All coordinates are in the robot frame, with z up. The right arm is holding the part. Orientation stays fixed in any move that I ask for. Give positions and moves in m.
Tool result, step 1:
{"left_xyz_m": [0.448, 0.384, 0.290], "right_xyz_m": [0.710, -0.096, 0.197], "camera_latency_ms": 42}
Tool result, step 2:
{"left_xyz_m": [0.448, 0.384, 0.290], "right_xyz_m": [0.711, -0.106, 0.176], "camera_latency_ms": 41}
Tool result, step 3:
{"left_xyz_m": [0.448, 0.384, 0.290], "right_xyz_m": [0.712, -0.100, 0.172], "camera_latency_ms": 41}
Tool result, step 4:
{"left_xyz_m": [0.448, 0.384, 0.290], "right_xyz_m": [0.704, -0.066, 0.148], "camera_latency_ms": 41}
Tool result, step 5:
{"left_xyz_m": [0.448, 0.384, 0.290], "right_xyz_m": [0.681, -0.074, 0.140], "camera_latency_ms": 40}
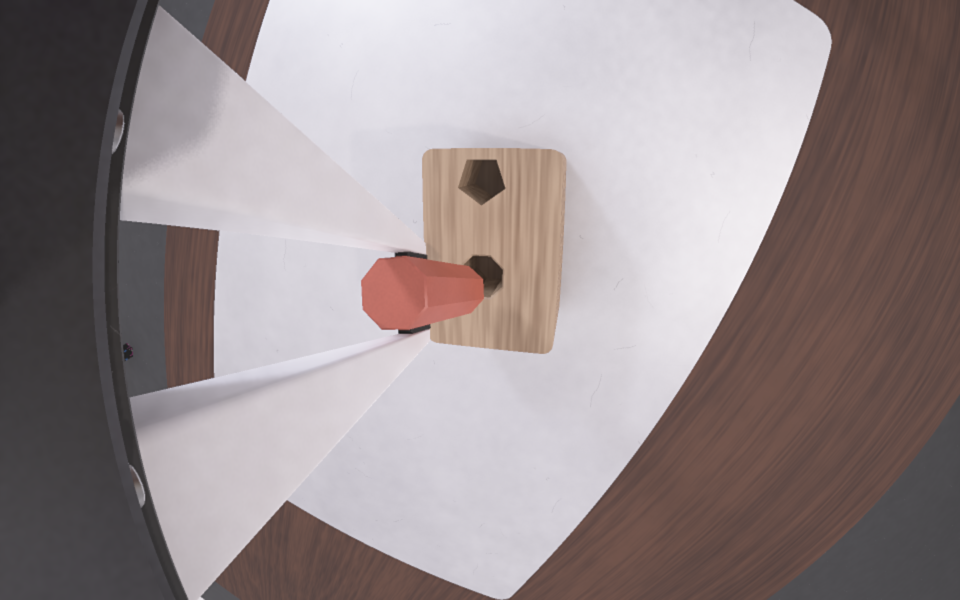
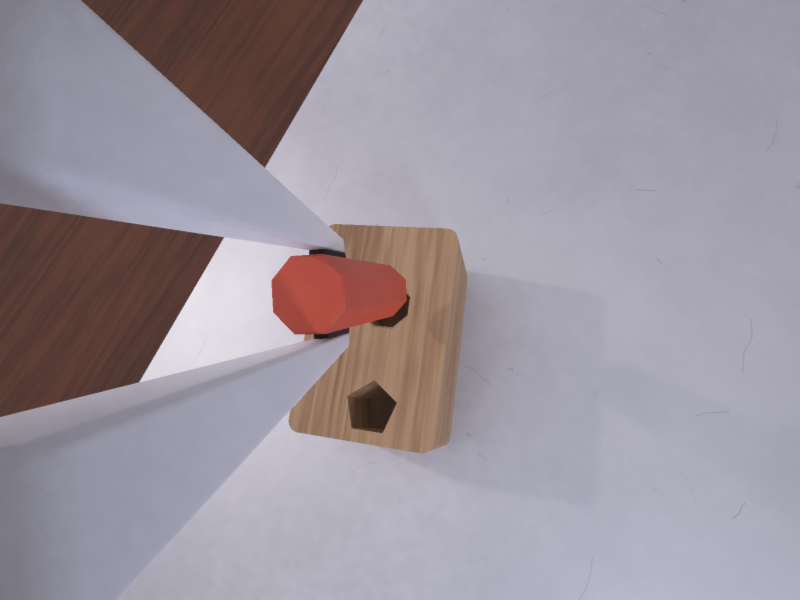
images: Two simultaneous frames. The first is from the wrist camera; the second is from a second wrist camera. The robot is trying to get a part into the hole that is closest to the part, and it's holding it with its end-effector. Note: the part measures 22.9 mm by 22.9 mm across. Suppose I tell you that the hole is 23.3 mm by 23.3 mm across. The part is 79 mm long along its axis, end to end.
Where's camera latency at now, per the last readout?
40 ms
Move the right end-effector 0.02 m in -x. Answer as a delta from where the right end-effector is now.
[-0.020, 0.000, 0.000]
